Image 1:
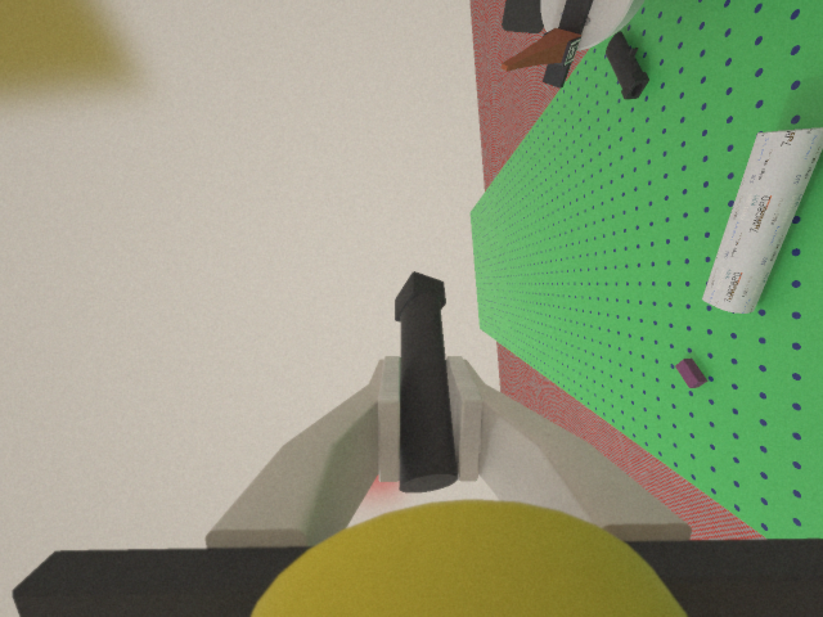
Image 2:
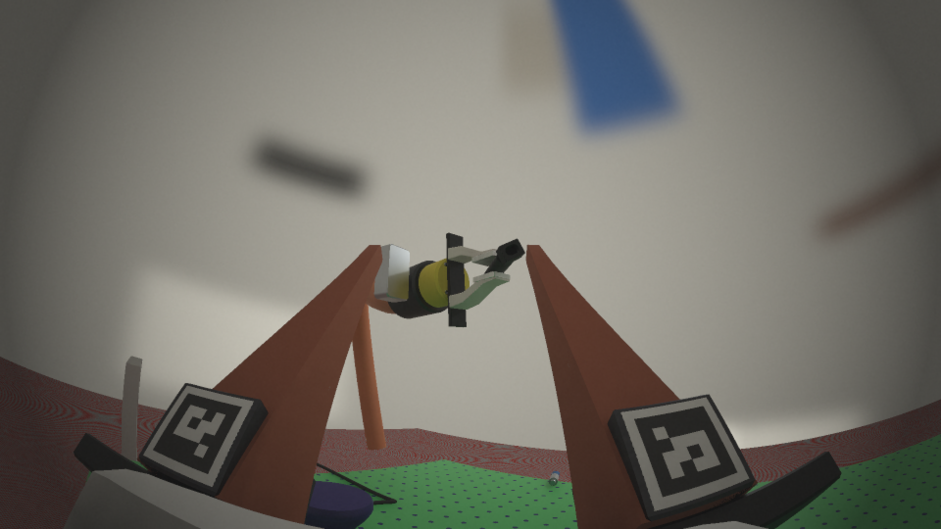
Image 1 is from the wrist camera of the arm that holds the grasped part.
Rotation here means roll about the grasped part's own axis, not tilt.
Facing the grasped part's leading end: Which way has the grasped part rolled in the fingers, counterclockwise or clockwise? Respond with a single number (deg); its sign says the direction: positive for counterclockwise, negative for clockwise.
23.9
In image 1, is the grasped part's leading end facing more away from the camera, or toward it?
Away
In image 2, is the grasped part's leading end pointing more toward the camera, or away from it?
Toward
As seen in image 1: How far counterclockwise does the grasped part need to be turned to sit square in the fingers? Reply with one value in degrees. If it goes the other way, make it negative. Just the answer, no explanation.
23.9
